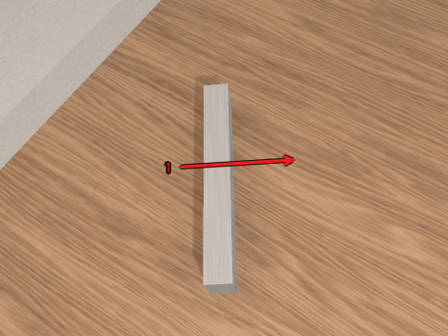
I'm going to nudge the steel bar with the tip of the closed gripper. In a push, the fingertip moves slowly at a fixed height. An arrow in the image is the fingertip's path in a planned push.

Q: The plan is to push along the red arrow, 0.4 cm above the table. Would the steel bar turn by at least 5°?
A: Yes
